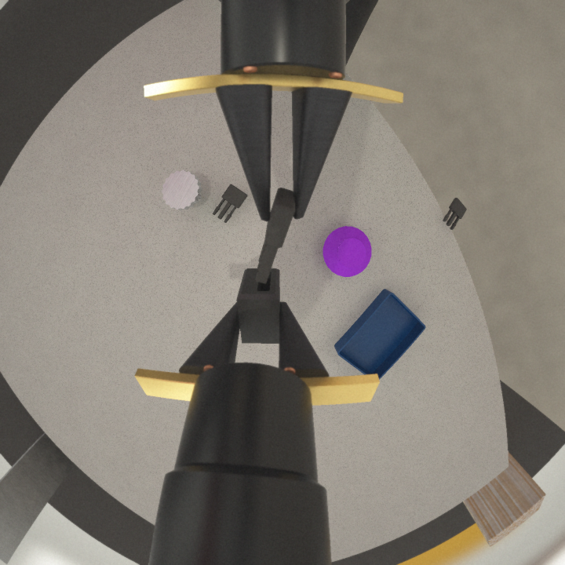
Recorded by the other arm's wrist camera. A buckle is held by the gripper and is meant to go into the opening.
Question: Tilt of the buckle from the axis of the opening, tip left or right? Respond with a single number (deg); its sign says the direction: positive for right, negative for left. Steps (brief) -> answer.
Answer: Tip at (262, 270)
30 mm back along its center line: (276, 226)
If it were straight, that would be at (260, 221)
The difference has a component of 15.7 px right
At about 1.88 px/mm, that's 15.7 / 1.88 = 8.4 mm
Its rear end leans asin(8.4 / 30) = 16° that way, so its tip points left
Answer: -16

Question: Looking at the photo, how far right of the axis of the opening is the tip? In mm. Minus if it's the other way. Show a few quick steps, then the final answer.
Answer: Tip at (262, 270), opening at (264, 280)
Gap along the axis ≈ 10.6 mm
Pushed straight in, it lands at (262, 286)
Its miss has a component of 2.0 px left
Scale that way ≈ 1.62 px/mm
Offset = 2.0 / 1.62 = 1.2 mm
Answer: -1.2

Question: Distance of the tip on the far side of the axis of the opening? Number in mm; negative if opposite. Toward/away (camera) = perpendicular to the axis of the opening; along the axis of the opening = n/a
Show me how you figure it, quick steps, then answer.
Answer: Tip at (262, 270), opening at (264, 280)
Gap along the axis ≈ 10.6 mm
Pushed straight in, it lands at (262, 286)
Its miss has a component of 5.8 px closer to the camera
Scale that way ≈ 0.8 px/mm
Offset = 5.8 / 0.8 = 7.2 mm
Answer: -7.2

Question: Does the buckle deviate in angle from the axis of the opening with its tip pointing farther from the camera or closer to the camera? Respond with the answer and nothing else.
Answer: Farther

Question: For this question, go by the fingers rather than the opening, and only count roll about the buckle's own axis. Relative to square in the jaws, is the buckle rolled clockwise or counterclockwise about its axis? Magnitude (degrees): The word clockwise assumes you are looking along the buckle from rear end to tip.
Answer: 15° clockwise
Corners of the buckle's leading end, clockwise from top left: (258, 259), (268, 261), (266, 283), (255, 281)
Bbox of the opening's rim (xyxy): [256, 271, 271, 291]
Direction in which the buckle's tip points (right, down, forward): [-0.29, 0.75, 0.60]
